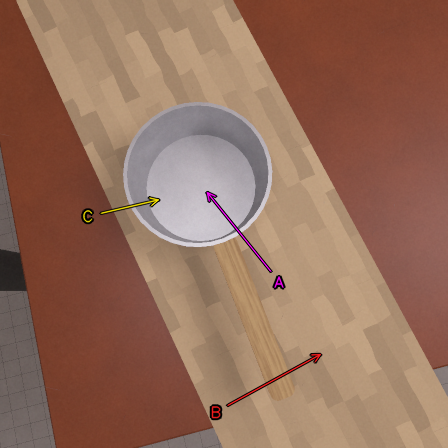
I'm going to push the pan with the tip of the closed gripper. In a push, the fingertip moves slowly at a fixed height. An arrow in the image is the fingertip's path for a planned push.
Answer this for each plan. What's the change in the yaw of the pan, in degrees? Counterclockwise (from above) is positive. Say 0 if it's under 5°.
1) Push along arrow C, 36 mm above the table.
0
